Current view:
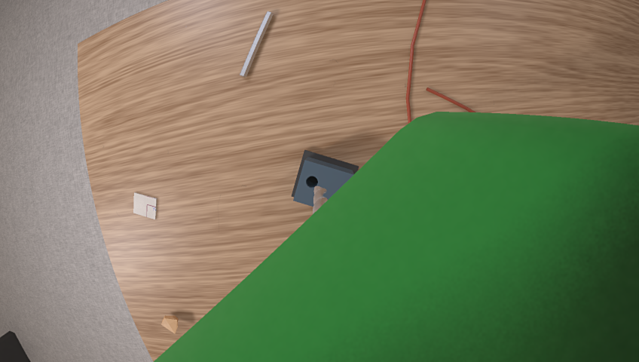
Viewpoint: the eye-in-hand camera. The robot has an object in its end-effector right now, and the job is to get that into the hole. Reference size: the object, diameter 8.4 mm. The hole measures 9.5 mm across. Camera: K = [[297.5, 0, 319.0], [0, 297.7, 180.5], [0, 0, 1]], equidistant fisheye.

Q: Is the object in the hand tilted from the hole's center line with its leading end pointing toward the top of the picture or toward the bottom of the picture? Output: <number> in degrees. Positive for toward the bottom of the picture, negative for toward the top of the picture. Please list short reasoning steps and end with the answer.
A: Leading end at (320, 189)
30 mm back along its center line: (320, 202)
If it were straight, that would be at (318, 199)
The difference has a component of 3.5 px toward the bottom of the picture
At about 1.71 px/mm, that's 3.5 / 1.71 = 2.0 mm
Its back end leans asin(2.0 / 30) = 4° that way, so its leading end points toward the top of the picture
Answer: -4
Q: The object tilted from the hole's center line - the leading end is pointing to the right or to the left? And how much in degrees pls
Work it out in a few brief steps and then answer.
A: Leading end at (320, 189)
30 mm back along its center line: (320, 202)
If it were straight, that would be at (318, 199)
The difference has a component of 2.3 px to the right
At about 1.75 px/mm, that's 2.3 / 1.75 = 1.3 mm
Its back end leans asin(1.3 / 30) = 2° that way, so its leading end points to the left
Answer: 2° left
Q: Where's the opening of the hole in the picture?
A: (312, 181)
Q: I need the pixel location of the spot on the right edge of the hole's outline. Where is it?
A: (317, 181)
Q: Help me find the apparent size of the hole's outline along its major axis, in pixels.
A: 12
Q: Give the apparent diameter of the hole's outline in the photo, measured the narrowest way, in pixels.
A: 11
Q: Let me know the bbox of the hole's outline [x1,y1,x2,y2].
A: [306, 176, 317, 187]
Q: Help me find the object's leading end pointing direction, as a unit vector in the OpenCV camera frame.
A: [0.00, -0.22, 0.97]
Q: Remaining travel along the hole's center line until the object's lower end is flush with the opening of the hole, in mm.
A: Can't tell exactly from nearly end-on: about 37 to 62 mm. A side view would help.
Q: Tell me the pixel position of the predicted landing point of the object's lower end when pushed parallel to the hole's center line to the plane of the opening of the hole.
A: (322, 180)
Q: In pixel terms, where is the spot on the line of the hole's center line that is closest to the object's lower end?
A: (307, 191)
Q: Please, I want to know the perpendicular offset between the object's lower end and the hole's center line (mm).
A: 8.5
